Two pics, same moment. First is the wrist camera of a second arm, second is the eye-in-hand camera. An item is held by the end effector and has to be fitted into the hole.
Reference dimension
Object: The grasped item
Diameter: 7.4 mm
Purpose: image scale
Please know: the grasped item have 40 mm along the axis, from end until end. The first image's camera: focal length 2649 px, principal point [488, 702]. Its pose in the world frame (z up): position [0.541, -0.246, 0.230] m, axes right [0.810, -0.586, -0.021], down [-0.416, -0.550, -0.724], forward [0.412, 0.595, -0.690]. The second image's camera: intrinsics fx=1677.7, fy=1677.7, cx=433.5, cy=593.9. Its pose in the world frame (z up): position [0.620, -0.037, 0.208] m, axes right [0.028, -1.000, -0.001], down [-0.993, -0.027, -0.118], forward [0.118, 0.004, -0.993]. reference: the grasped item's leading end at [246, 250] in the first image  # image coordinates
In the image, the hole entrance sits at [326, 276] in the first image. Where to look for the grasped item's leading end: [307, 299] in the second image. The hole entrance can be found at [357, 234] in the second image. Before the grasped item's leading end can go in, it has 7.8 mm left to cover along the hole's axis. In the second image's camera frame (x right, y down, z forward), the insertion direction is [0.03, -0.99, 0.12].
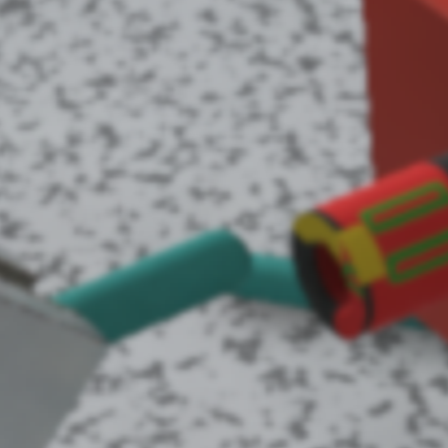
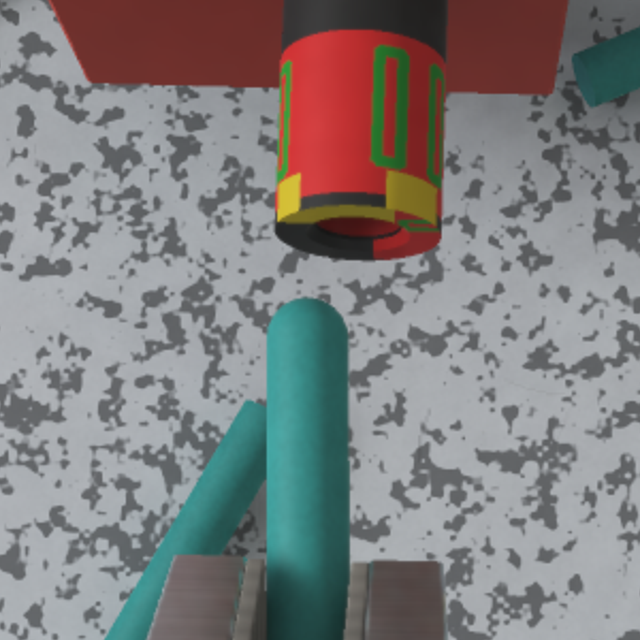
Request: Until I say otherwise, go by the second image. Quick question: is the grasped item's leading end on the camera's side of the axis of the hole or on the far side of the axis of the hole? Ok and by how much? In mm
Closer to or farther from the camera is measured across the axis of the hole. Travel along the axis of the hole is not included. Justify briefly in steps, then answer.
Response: The second image: tip at [307, 299], hole at [357, 234]
The first image: tip at [246, 250], hole at [326, 276]
Let g be the gap along the axis, d the offset away from the second image's camera, and s the offset to the right in the second image
s ≈ -4.4 mm
In the second image it looks 6.0 mm out along the axis: 0.95 g + 0.32 d = 6.0
In the first image it looks -6.2 mm across the axis (down is positive): 0.74 d + 0.68 s = -6.2
Solving: g = 7.8 mm, d = -4.3 mm
Final answer: Camera's side, 4.3 mm

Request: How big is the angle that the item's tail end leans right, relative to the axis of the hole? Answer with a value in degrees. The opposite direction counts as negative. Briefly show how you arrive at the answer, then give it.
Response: Tip at [307, 299]
30 mm back along its center line: [308, 631]
If it were straight, that would be at [295, 631]
The difference has a component of 13.0 px right
At about 11.41 px/mm, that's 13.0 / 11.41 = 1.1 mm
Its tail end leans asin(1.1 / 30) = 2° that way, so its tip points left
Final answer: 2

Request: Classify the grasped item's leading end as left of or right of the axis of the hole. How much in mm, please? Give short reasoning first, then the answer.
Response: Tip at [307, 299], hole at [357, 234]
Gap along the axis ≈ 7.8 mm
Pushed straight in, it lands at [310, 216]
Its miss has a component of 47.8 px left
Scale that way ≈ 10.89 px/mm
Offset = 47.8 / 10.89 = 4.4 mm
Final answer: Left, 4.4 mm
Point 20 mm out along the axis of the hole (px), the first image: [176, 339]
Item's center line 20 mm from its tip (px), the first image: [95, 315]
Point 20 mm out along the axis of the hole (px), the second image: [350, 444]
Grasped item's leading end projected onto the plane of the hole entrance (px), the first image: [304, 226]
